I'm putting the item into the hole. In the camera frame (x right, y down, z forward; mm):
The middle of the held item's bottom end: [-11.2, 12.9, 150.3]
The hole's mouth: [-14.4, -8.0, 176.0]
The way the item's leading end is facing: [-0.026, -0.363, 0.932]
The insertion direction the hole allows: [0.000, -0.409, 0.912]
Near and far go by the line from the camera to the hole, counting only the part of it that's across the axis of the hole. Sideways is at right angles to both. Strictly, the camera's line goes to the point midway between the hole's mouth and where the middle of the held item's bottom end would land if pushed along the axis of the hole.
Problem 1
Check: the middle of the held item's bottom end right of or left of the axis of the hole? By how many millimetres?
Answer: right, 4.7 mm
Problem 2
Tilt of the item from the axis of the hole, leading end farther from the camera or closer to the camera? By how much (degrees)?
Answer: farther, 3 degrees
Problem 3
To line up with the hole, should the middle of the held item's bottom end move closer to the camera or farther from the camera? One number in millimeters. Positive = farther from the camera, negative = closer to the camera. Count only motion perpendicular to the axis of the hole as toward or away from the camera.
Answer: -7.8
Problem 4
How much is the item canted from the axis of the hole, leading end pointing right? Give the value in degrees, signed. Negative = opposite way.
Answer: -1
